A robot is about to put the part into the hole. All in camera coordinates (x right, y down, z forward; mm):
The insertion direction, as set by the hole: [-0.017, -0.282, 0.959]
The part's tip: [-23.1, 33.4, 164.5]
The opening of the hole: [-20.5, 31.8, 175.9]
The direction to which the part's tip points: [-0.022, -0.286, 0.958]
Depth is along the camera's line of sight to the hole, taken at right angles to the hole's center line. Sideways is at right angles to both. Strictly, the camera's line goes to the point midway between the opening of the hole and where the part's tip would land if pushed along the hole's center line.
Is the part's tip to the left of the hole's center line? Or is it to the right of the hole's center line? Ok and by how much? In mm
Left, 3.1 mm
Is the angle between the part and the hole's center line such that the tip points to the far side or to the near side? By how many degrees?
0°
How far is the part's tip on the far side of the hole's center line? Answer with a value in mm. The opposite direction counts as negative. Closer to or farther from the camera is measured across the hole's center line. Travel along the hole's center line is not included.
-0.9
